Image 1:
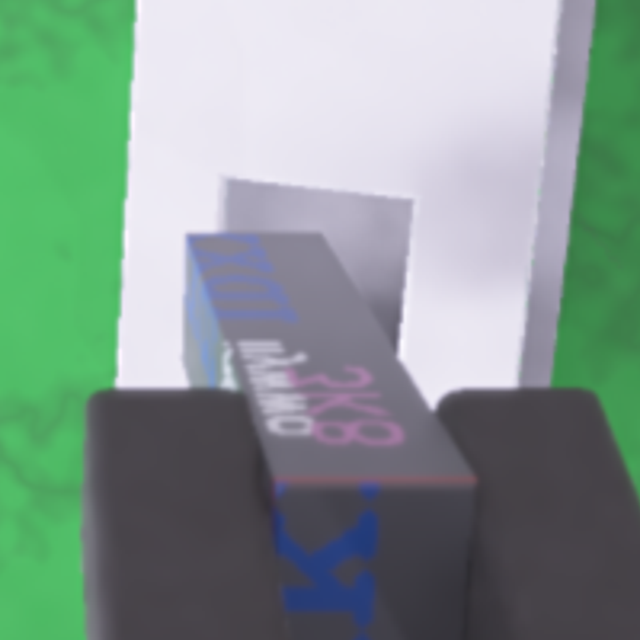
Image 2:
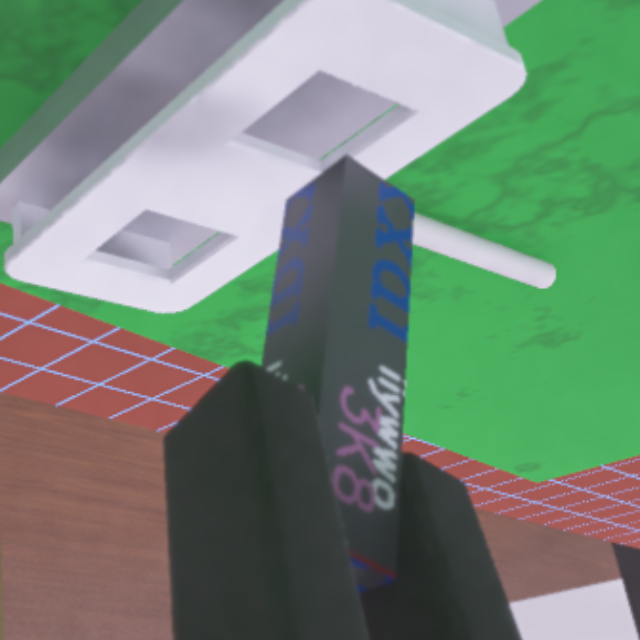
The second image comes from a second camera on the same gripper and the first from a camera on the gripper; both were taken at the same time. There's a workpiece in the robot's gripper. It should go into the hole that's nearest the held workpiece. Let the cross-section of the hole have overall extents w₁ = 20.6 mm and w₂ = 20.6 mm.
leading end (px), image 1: [250, 296]
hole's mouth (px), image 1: [310, 279]
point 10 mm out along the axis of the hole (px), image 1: [293, 305]
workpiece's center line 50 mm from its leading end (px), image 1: [336, 494]
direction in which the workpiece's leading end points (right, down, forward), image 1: [0.00, -0.25, 0.97]
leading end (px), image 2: [349, 197]
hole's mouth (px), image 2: [321, 128]
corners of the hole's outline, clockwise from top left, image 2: [231, 143], [319, 73], [413, 112], [323, 175]
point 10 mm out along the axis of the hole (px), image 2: [331, 180]
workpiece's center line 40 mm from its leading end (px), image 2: [328, 410]
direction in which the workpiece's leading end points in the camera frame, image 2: [0.20, -0.78, 0.60]
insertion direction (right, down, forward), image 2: [-0.08, -0.89, 0.45]
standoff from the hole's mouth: 11.4 mm
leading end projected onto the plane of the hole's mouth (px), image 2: [337, 138]
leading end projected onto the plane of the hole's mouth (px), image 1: [271, 266]
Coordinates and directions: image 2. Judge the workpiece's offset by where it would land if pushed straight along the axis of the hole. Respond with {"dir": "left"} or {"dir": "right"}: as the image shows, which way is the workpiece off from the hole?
{"dir": "right"}
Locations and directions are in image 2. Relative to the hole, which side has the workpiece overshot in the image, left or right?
Right
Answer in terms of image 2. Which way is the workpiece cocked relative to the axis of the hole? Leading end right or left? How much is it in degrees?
right, 12°
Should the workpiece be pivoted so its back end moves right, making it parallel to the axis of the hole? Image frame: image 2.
yes
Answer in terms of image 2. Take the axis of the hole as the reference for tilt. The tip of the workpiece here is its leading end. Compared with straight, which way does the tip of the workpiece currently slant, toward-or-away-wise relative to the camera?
Away from the camera
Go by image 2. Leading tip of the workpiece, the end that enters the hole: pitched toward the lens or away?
Away
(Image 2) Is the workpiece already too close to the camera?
No
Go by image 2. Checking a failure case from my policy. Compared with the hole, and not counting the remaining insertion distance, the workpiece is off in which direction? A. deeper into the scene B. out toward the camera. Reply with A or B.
A
